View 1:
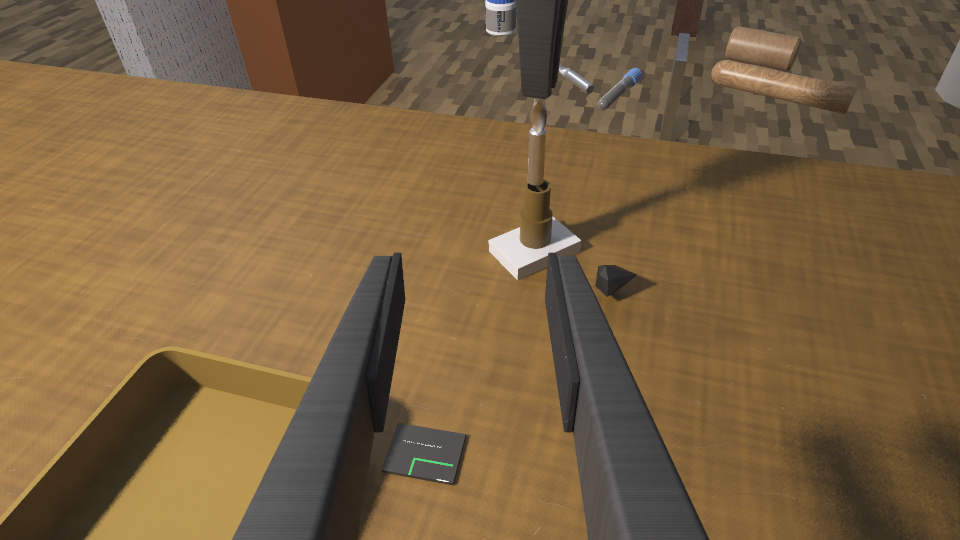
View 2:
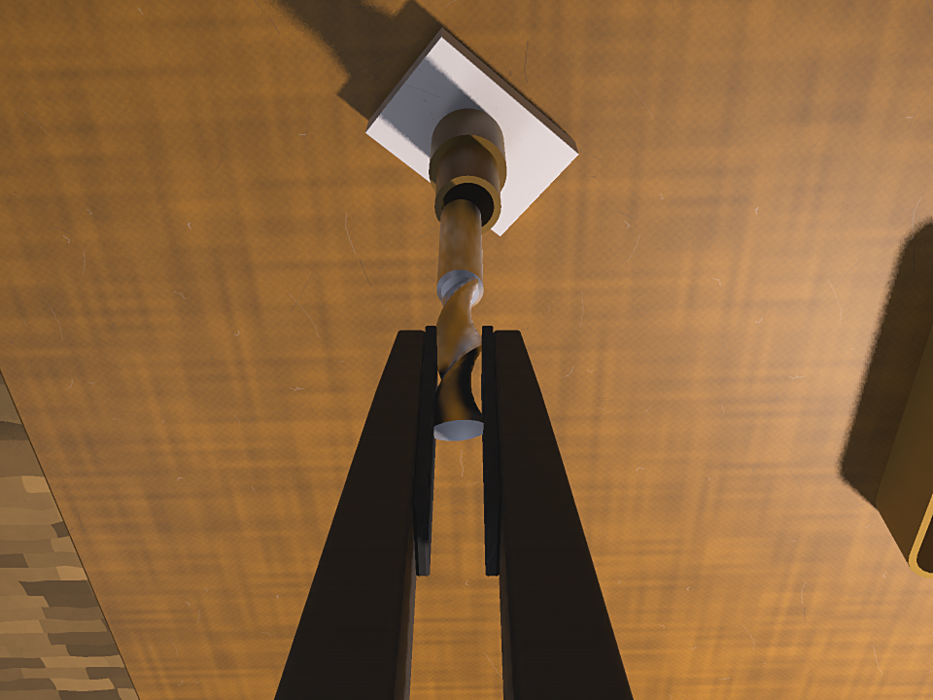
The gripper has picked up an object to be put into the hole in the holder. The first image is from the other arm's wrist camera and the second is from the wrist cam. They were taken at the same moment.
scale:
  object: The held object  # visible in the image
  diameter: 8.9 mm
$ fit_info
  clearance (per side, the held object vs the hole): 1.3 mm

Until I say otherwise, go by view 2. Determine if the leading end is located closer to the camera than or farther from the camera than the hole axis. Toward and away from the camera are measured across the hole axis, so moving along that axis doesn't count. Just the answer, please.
Farther
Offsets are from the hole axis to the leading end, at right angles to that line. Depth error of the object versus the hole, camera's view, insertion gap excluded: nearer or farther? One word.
farther
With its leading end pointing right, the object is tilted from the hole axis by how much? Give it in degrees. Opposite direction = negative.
0
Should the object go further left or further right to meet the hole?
right
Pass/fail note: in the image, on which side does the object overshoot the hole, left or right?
Left
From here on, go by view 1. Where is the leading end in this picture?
(535, 182)
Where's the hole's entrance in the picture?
(537, 185)
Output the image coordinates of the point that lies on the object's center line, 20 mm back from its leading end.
(536, 151)
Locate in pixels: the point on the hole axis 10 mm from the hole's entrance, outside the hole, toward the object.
(538, 170)
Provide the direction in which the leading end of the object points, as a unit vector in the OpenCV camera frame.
[0.03, 0.74, 0.67]
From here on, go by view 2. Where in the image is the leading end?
(461, 216)
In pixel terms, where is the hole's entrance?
(467, 207)
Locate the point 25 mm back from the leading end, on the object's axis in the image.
(460, 272)
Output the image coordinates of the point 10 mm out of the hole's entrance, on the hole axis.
(468, 227)
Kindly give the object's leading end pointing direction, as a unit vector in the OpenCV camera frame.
[0.00, -0.57, 0.82]
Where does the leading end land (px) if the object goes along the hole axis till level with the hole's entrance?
(461, 214)
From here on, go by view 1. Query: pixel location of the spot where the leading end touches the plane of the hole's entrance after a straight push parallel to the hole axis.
(535, 183)
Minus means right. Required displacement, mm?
-1.3 mm
